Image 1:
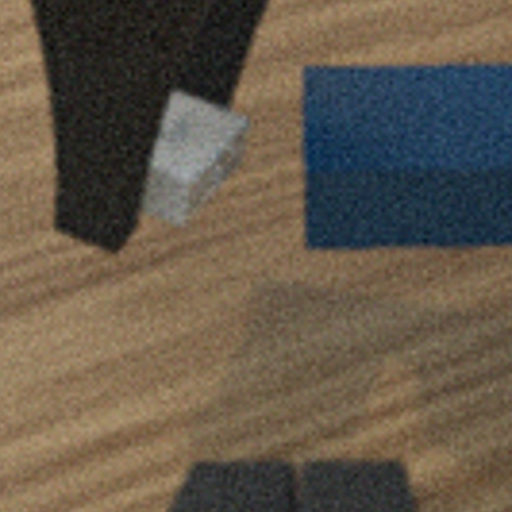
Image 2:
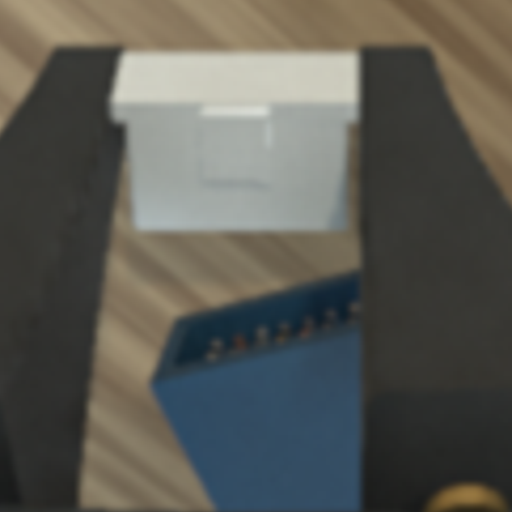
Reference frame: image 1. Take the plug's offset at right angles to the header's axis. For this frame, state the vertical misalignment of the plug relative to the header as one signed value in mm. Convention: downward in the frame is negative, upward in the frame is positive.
-2 mm
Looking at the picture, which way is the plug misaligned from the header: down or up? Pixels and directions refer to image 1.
Down
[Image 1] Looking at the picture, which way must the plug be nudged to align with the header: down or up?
Up
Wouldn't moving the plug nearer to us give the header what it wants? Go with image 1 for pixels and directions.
Yes
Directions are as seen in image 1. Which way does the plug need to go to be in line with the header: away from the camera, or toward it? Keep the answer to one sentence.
It needs to go toward the camera.
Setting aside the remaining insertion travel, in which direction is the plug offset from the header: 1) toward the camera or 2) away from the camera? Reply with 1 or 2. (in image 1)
2
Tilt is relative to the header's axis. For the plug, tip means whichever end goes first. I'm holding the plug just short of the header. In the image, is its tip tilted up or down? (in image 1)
Down
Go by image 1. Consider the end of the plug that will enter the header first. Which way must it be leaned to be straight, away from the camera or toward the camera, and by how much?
Away from the camera, 14°
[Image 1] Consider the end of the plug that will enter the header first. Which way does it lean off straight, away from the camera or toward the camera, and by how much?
Toward the camera, 14°
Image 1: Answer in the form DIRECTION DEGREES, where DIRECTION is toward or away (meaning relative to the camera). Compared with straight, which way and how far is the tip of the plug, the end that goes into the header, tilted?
toward 14
